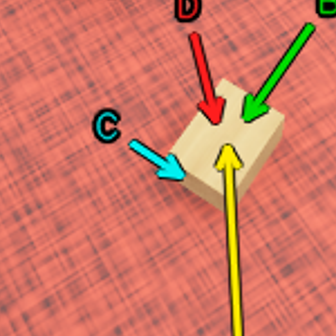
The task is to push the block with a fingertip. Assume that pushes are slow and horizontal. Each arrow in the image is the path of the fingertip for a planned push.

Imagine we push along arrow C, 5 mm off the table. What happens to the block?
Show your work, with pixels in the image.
The push goes from (133, 144) to (180, 175).
In the image, it goes mostly right.
The center of mass is at (226, 147). Projected to the push's height, it's at (226, 153).
The push's line passes below the center of mass.
Pushing right, below the center of mass, turns it counterclockwise.
Answer: It slides, and turns counterclockwise by about 30° (seen from above).
